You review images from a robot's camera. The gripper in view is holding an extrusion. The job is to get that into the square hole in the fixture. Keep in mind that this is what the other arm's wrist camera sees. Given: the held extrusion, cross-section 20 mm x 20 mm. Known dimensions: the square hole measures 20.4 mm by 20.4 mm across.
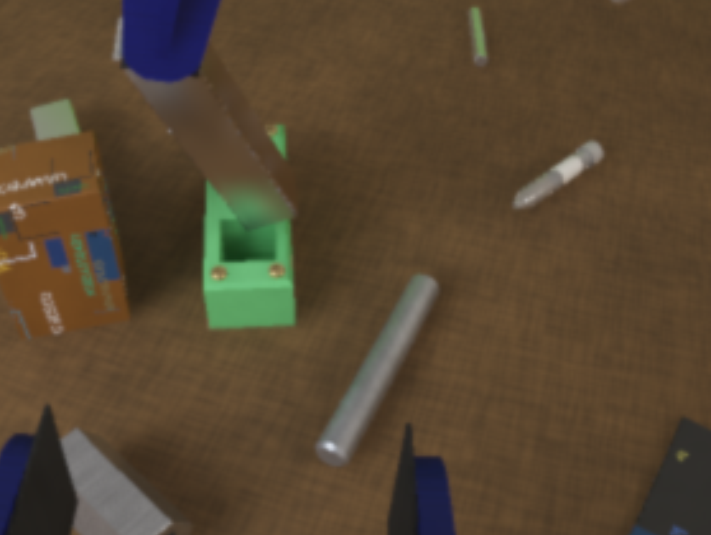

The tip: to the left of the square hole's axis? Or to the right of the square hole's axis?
right
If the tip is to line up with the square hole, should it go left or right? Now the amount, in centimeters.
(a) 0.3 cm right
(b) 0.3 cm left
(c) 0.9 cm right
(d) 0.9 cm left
d
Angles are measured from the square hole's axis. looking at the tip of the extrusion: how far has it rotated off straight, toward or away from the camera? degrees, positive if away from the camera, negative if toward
+4°
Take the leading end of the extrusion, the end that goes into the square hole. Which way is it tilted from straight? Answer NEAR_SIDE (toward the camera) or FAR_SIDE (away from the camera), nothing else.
FAR_SIDE
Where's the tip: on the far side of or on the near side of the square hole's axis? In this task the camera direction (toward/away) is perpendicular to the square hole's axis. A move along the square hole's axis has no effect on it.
far side
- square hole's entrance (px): (247, 239)
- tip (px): (270, 201)
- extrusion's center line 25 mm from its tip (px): (240, 159)
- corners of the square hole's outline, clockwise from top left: (219, 219), (275, 217), (277, 260), (218, 262)
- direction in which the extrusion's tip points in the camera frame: [0.37, 0.49, 0.79]
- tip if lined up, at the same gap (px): (246, 219)
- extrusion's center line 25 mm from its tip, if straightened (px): (268, 150)
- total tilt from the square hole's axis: 22°
